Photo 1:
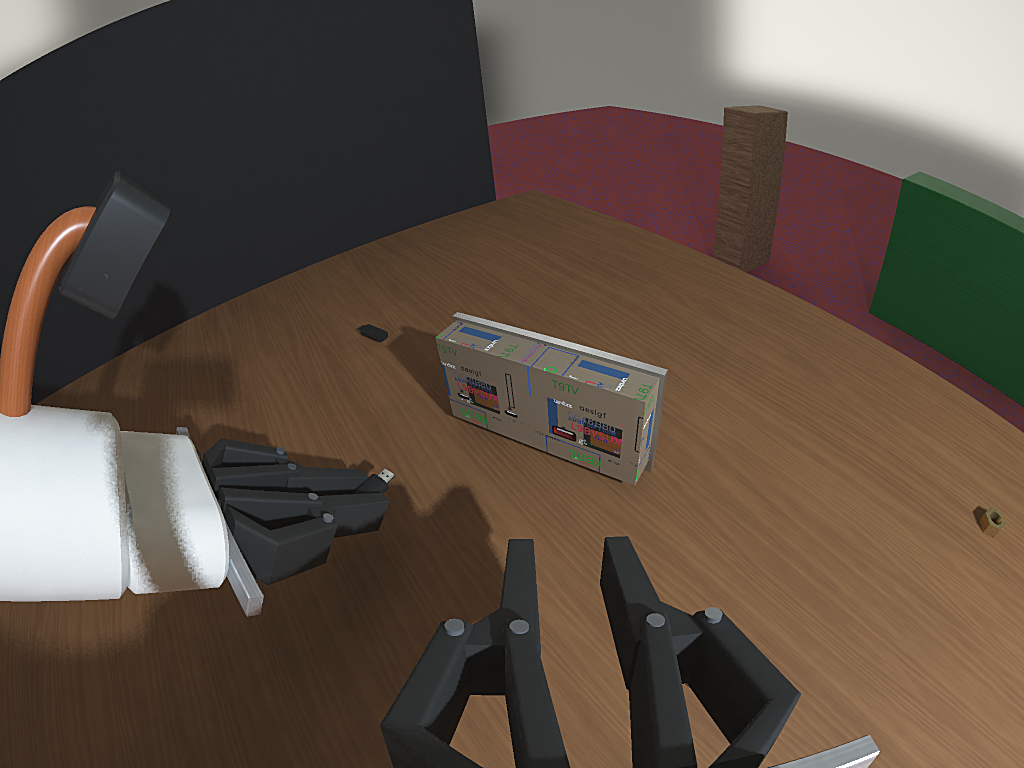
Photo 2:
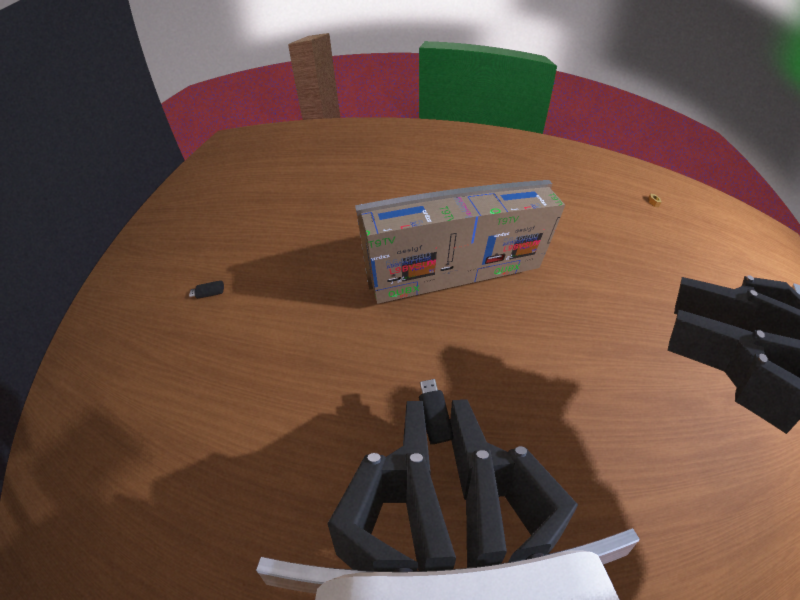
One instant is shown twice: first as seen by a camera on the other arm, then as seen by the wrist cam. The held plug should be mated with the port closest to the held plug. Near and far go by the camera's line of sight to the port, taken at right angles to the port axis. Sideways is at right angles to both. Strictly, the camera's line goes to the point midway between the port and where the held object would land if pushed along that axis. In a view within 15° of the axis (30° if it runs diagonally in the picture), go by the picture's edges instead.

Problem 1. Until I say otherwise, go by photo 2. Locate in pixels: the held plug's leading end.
(427, 380)
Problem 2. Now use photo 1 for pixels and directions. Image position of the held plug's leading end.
(390, 472)
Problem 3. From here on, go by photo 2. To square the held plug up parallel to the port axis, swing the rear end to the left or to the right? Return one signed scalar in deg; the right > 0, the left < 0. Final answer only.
+3
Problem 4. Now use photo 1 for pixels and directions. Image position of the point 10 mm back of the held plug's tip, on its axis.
(377, 484)
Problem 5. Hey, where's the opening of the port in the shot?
(463, 396)
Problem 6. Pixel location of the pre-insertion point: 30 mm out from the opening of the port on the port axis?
(432, 427)
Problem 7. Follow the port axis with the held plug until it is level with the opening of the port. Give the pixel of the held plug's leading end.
(464, 397)
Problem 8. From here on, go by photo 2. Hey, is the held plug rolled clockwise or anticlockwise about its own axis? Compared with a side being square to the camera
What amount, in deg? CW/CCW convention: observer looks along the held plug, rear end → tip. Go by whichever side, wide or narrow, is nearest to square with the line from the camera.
Can't tell exactly from this view: somewhere between 20° clockwise and 8° anticlockwise. I'd look again from closer, or from another side.
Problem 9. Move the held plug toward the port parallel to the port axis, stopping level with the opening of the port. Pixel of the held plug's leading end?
(395, 279)
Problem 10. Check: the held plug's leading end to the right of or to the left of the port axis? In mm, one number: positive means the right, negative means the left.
+1
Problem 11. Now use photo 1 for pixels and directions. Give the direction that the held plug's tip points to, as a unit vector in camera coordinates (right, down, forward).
[0.58, -0.58, 0.58]
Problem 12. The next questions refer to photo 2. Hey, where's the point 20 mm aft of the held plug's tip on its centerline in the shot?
(436, 418)
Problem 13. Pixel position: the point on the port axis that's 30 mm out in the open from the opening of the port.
(406, 319)
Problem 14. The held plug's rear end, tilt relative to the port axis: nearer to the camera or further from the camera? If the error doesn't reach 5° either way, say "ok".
ok
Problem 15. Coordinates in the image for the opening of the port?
(394, 279)
